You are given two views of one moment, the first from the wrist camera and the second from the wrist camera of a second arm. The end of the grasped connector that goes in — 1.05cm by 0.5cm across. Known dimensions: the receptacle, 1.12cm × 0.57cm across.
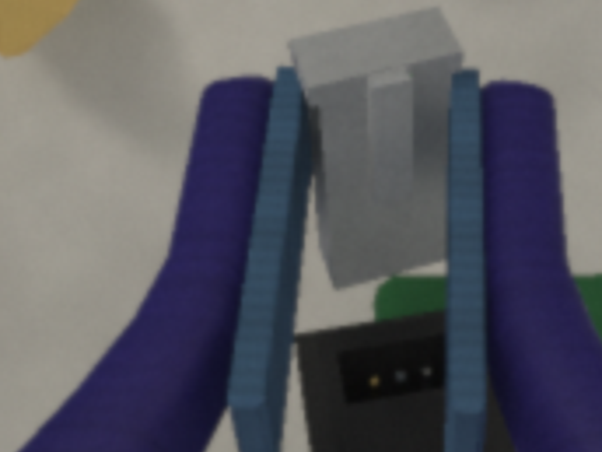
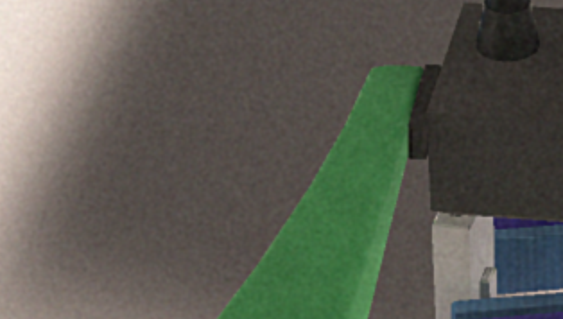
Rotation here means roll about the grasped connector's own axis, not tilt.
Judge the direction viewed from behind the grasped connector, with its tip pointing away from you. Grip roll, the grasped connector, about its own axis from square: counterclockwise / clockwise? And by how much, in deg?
20° counterclockwise
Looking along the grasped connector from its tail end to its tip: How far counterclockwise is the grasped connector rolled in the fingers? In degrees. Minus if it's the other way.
+20
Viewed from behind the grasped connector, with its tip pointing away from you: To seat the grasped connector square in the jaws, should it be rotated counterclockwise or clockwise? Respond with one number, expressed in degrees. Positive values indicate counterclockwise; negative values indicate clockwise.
-20
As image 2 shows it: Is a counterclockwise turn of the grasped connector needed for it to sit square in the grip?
Yes
